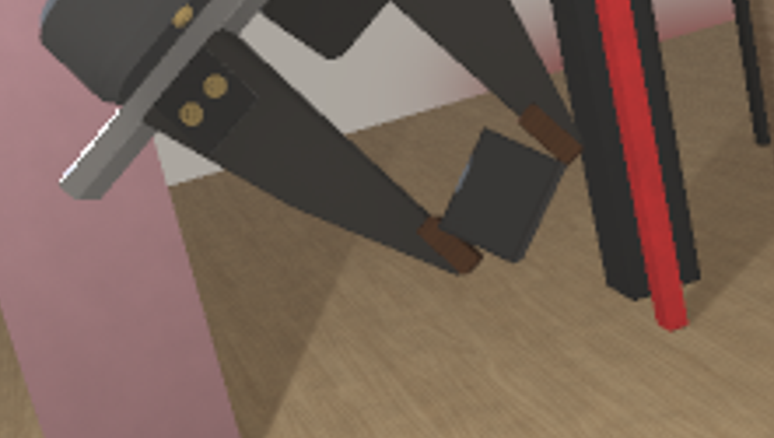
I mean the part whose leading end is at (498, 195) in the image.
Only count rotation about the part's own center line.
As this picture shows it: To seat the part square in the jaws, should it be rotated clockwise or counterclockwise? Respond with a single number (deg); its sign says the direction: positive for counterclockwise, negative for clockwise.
-17

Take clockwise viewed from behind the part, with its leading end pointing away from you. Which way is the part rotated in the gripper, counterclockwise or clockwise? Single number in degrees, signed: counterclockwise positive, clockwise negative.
-17
